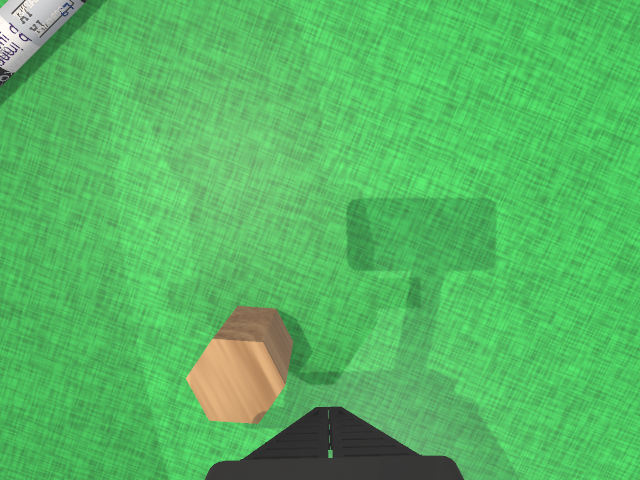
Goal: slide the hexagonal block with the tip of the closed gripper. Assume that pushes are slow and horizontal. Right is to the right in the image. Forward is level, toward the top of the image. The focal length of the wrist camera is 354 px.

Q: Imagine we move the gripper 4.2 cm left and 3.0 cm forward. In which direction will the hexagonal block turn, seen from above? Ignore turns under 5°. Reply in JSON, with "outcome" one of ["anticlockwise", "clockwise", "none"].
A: {"outcome": "clockwise"}

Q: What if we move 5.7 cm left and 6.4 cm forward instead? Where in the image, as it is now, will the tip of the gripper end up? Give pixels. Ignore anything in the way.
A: [201, 278]

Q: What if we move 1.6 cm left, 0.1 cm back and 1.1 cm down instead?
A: [295, 400]
